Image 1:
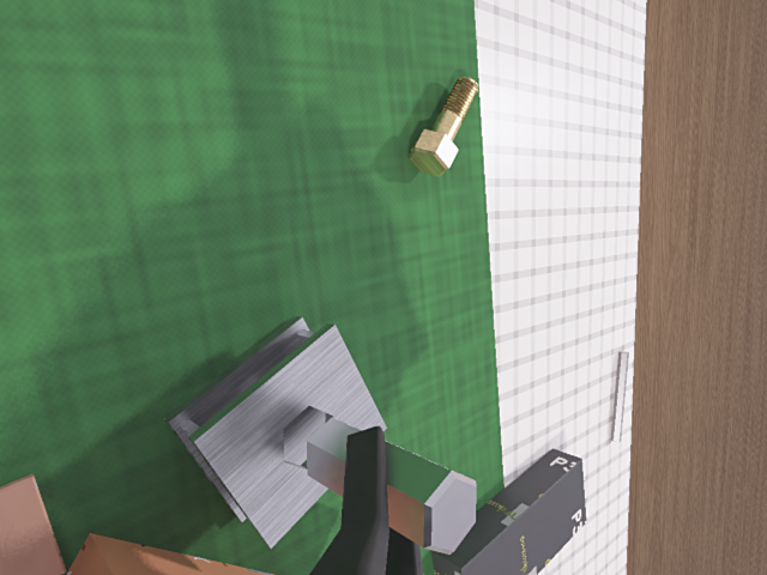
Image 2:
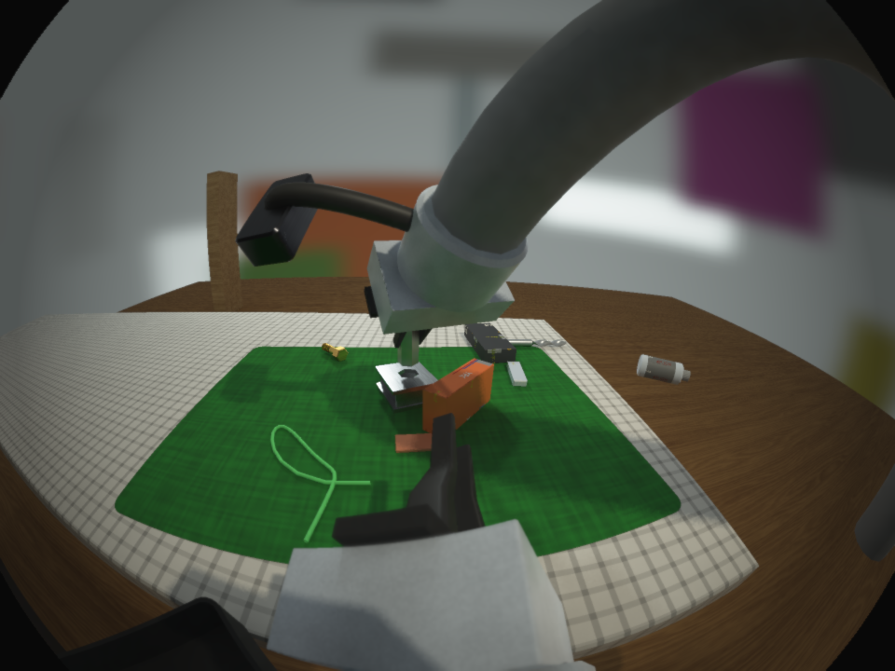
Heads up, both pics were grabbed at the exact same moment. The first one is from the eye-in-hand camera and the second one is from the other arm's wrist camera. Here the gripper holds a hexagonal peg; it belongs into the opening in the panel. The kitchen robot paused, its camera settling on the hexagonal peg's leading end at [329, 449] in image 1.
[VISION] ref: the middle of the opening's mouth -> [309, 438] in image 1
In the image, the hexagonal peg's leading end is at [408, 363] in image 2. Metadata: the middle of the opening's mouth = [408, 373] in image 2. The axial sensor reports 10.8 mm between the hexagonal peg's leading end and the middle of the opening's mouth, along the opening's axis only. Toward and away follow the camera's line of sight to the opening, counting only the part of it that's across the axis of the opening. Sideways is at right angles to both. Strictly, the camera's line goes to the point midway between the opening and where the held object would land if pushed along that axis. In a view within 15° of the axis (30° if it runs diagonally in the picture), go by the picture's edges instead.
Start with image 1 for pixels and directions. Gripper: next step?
It's lined up and straight, so guide it straight in.
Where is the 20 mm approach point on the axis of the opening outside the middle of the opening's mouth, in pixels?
[348, 459]
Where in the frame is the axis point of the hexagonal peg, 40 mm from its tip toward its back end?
[427, 500]
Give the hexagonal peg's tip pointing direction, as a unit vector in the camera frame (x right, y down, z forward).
[-0.64, -0.08, 0.76]
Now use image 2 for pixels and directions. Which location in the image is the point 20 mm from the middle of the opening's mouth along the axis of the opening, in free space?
[408, 354]
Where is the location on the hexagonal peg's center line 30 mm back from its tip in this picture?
[407, 333]
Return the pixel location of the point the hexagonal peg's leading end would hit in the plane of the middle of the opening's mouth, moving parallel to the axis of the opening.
[408, 373]
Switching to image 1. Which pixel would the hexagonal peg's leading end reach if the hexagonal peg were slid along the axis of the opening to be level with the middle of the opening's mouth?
[309, 438]
